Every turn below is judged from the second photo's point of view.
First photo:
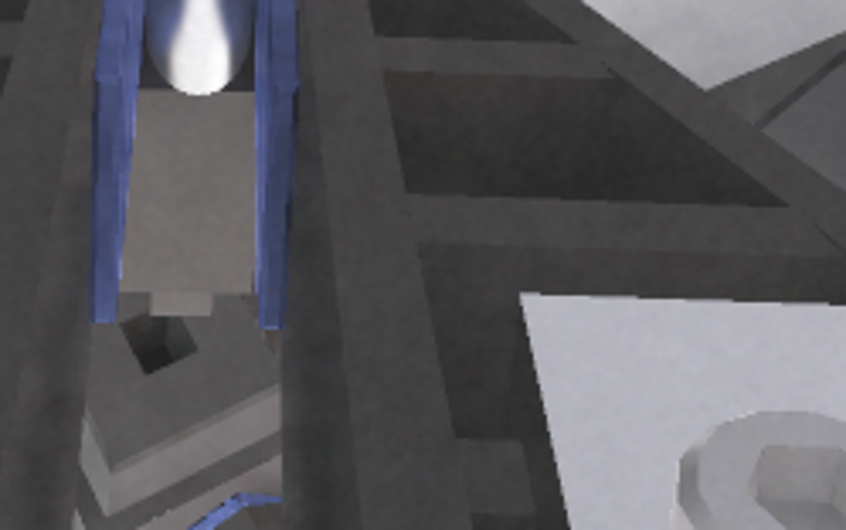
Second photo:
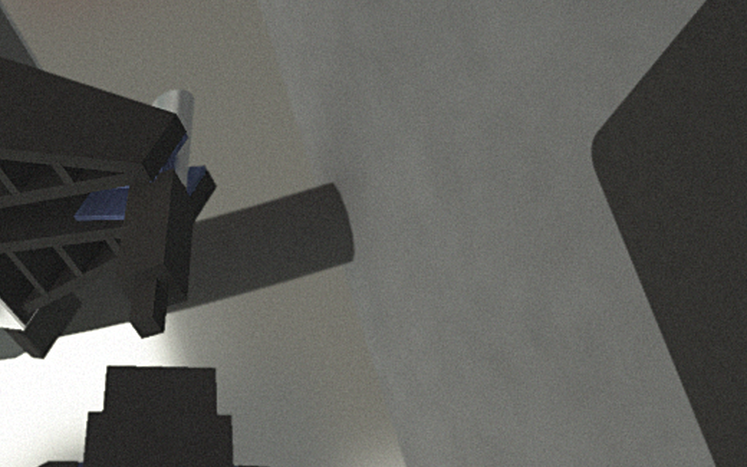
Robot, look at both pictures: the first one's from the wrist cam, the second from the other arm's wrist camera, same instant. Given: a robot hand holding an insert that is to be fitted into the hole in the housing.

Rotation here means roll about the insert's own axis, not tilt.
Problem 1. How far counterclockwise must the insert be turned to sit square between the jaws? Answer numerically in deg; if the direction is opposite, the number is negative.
2
